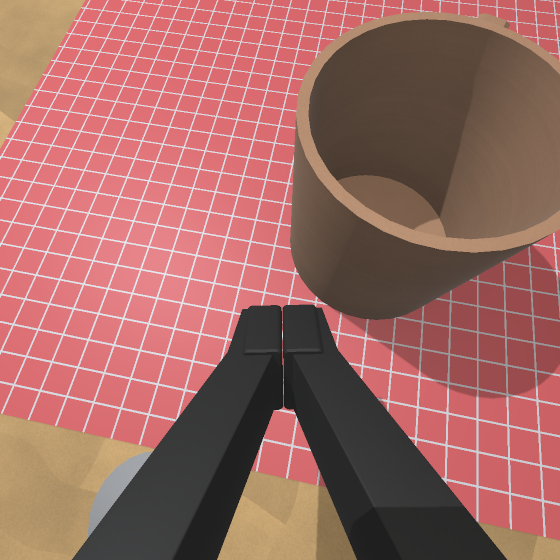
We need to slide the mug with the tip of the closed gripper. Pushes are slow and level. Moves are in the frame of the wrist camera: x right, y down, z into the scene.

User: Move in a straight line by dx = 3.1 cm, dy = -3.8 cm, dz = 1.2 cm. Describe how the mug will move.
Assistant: It slides along with almost no turn.

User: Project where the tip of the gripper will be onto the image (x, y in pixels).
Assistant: [371, 219]

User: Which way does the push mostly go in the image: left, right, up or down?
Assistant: up

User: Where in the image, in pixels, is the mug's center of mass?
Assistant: [395, 196]
